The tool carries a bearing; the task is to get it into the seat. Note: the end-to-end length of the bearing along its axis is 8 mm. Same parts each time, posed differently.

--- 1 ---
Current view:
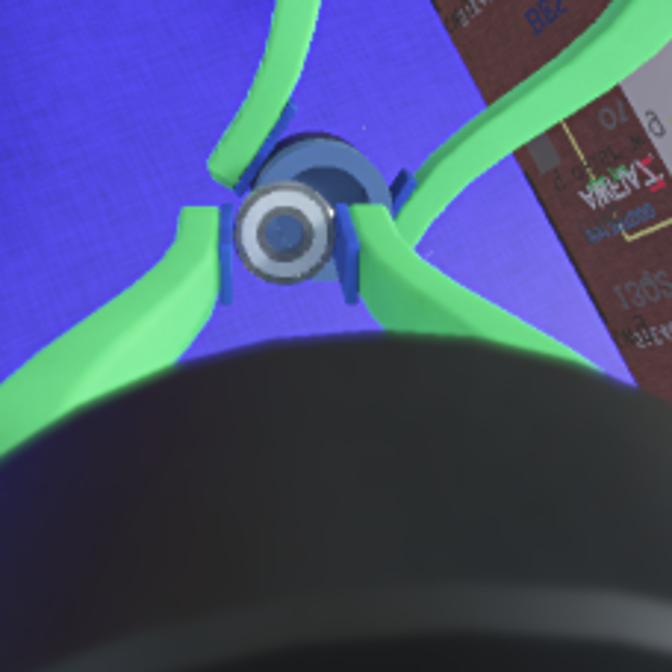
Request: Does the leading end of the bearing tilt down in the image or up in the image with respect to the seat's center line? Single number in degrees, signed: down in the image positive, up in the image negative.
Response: 6
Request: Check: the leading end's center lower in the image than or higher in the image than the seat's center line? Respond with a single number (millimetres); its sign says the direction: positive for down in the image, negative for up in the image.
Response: 0.5
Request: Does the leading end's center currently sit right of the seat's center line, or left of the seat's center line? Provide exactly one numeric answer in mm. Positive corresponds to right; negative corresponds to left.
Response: -9.2
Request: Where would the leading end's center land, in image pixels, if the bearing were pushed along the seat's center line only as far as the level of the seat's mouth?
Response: [278, 216]
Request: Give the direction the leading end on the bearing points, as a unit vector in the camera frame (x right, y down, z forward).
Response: [-0.02, -0.02, 1.00]

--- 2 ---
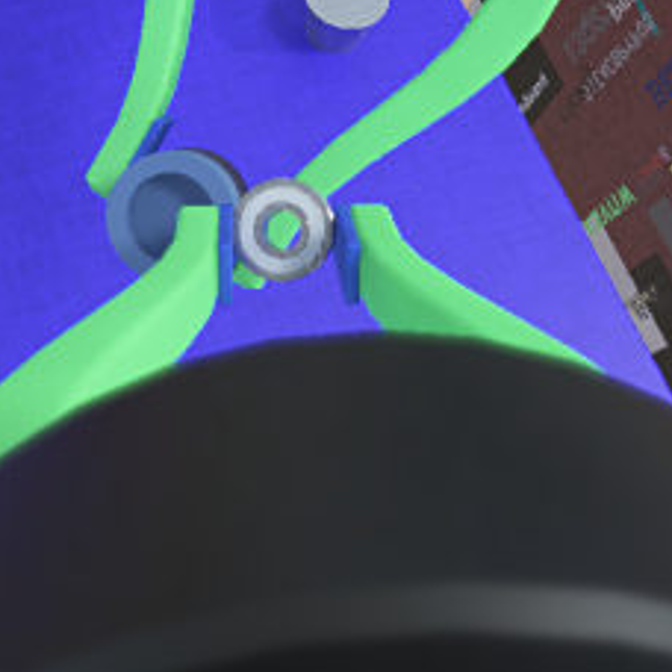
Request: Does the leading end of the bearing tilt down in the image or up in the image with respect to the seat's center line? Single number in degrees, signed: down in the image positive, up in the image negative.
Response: 7
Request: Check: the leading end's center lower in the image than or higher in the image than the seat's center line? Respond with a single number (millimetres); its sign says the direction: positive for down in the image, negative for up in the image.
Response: -0.5
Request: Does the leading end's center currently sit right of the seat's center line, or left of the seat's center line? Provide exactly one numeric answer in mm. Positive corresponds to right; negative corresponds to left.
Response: 27.8
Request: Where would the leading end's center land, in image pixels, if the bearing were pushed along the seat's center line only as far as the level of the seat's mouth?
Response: [297, 217]
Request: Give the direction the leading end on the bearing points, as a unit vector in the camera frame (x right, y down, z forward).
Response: [0.14, 0.08, 0.99]
